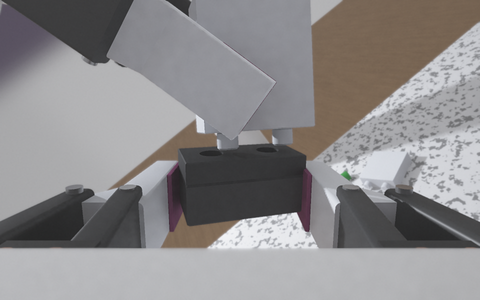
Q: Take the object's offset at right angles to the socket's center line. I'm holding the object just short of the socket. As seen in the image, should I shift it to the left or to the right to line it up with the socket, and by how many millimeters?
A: To the left, 6 mm

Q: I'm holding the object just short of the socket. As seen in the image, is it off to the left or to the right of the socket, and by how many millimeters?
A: To the right, 6 mm

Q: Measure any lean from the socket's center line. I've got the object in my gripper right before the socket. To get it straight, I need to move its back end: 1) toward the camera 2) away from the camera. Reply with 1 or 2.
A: 1

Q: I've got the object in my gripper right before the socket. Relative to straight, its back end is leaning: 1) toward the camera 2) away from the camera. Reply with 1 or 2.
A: 2

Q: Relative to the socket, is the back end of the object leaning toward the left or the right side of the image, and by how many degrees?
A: Toward the left side, 4.4 degrees

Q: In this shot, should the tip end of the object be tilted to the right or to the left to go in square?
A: It should be tilted to the left.

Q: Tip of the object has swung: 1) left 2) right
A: 2
